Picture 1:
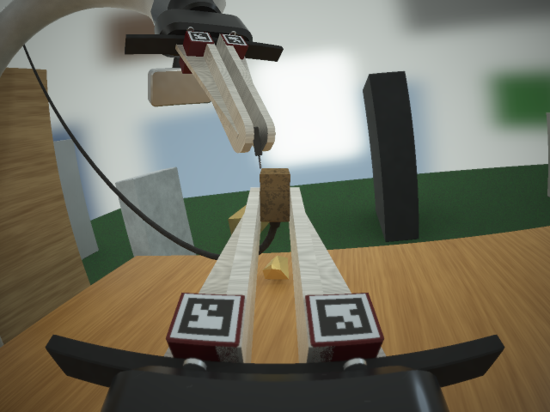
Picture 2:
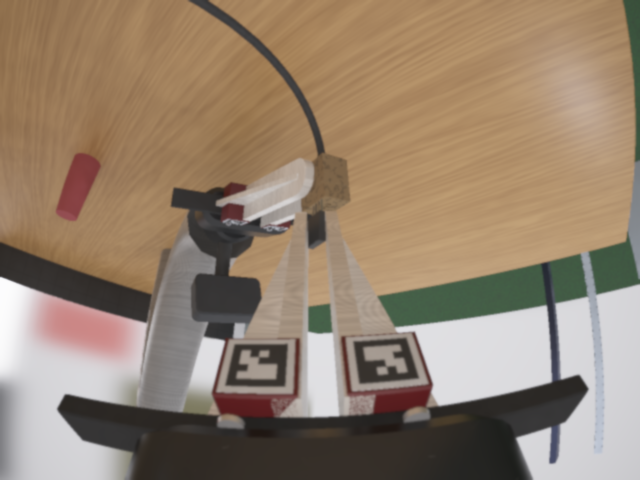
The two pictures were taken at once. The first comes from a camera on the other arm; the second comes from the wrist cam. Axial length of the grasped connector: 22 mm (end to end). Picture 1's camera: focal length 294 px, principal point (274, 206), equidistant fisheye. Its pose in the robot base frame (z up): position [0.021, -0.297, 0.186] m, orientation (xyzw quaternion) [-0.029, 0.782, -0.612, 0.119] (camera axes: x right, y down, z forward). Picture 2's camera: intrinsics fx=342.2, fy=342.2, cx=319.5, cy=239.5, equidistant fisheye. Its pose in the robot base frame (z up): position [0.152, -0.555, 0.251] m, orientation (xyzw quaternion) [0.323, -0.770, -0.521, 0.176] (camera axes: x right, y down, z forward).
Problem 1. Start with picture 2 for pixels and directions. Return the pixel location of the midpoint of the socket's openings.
(325, 207)
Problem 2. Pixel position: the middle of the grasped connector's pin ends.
(317, 202)
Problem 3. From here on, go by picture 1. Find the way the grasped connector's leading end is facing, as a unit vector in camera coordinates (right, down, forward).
[0.13, 0.97, 0.18]
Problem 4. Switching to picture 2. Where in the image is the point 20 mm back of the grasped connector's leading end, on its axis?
(315, 241)
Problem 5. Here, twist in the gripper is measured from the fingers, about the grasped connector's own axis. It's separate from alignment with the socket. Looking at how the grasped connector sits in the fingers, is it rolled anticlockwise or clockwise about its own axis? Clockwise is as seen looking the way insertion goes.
Clockwise
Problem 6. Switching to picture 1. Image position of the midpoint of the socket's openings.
(275, 171)
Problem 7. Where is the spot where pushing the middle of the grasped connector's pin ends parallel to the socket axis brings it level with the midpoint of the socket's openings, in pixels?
(260, 170)
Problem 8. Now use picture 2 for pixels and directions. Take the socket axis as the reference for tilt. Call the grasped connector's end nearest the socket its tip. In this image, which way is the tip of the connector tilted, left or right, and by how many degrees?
Right, 4.0 degrees
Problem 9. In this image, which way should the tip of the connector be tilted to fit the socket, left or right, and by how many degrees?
Left, 4.0 degrees
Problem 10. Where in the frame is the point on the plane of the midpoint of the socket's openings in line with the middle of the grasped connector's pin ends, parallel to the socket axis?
(317, 201)
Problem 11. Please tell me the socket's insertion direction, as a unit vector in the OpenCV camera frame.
[-0.05, -0.95, 0.30]
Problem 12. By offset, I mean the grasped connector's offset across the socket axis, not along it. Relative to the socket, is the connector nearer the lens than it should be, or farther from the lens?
Nearer
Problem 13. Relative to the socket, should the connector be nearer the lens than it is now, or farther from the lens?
Farther
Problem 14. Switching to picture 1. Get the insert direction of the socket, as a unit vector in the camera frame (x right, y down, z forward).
[0.00, 0.97, 0.25]
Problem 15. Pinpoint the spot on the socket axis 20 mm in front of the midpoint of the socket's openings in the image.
(275, 132)
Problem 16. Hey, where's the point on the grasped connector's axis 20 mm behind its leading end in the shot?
(255, 131)
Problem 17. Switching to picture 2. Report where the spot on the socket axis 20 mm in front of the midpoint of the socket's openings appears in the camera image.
(327, 246)
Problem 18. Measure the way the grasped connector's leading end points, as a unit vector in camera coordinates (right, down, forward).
[0.03, -0.91, 0.42]
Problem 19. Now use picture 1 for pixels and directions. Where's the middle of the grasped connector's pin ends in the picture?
(260, 168)
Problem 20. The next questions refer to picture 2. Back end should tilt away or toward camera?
away
